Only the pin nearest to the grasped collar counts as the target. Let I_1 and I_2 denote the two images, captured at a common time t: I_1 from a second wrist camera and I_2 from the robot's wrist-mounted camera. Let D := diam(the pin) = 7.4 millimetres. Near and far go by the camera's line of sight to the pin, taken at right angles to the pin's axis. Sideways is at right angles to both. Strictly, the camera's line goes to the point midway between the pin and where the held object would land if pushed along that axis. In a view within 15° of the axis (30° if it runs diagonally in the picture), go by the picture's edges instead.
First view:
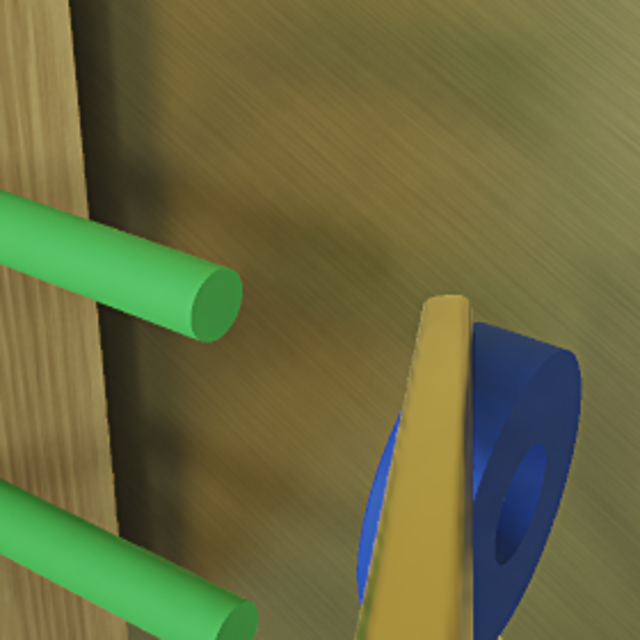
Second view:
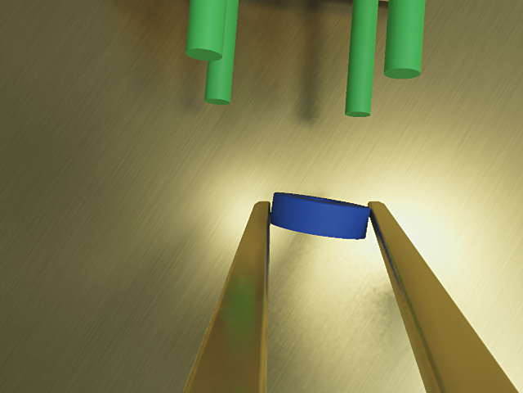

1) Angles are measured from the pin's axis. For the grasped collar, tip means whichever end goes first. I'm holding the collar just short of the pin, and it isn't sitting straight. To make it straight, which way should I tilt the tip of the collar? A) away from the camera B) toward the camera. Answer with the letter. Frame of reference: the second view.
A
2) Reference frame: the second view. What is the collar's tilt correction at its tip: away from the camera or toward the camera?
The tip needs 5.1° away from the camera.
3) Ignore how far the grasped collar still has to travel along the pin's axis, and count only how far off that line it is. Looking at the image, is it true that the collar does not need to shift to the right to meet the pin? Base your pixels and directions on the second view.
No
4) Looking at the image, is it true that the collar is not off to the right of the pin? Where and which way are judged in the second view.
Yes
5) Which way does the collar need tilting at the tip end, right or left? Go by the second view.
Left
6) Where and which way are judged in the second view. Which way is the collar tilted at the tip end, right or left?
Right
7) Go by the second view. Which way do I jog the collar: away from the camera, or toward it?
away
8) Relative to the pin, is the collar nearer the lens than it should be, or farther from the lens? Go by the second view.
Nearer
